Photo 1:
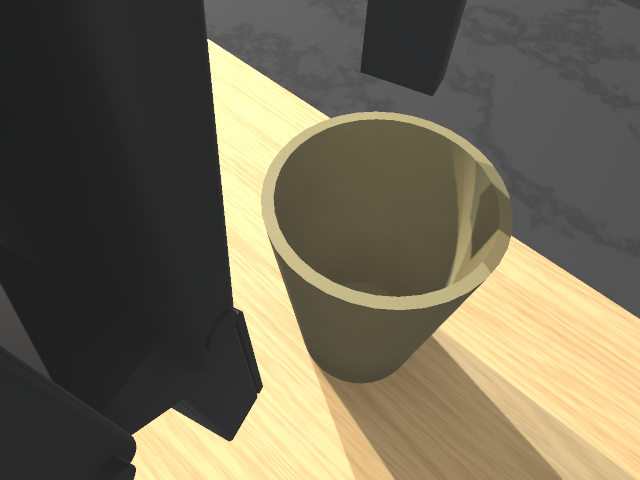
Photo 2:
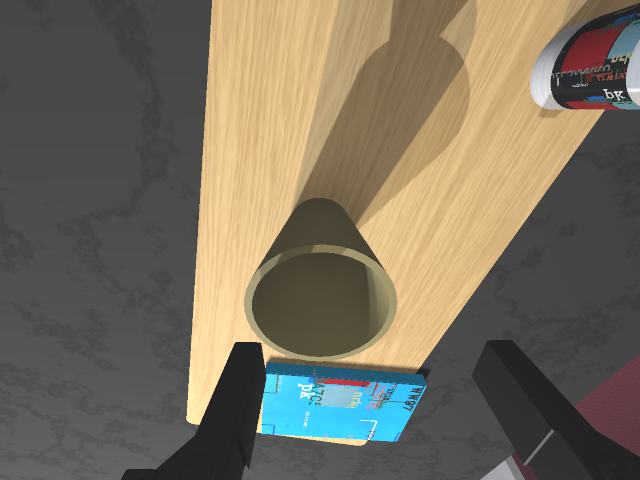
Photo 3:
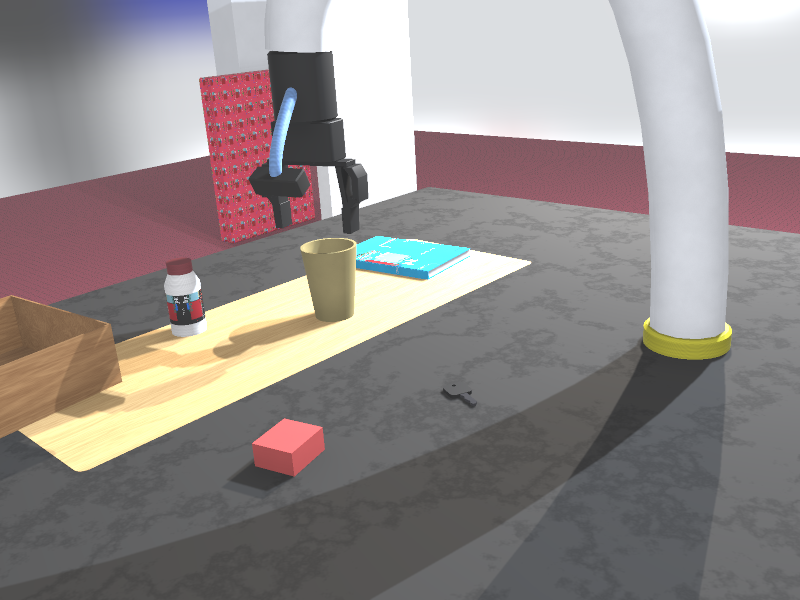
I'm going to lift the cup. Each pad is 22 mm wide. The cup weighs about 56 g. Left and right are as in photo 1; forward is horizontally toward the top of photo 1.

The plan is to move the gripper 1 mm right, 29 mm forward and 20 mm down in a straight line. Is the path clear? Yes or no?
Yes
